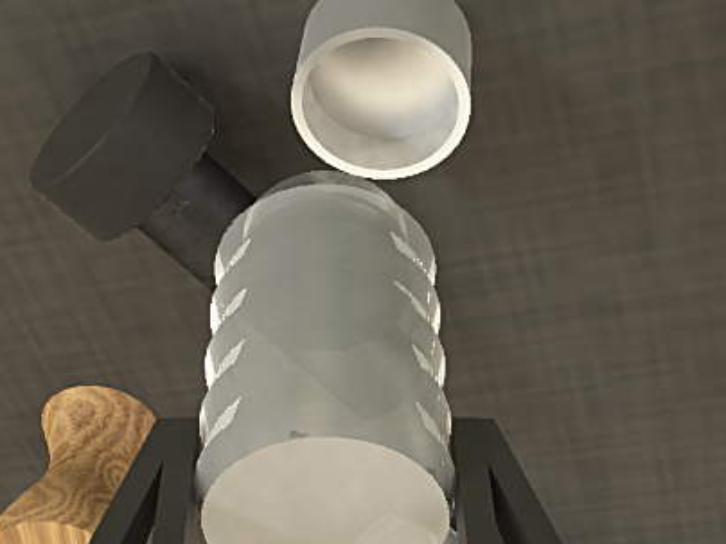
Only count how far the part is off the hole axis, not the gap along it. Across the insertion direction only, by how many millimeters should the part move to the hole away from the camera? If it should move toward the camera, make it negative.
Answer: -8.4 mm
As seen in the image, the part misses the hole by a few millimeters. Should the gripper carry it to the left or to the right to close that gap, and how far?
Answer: To the right, 5.0 mm
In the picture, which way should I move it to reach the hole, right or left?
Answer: right
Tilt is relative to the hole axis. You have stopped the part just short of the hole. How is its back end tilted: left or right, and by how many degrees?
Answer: Right, 5°
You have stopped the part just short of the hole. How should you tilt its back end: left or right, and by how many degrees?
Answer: Left, 5°
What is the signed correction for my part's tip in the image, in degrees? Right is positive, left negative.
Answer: 5°
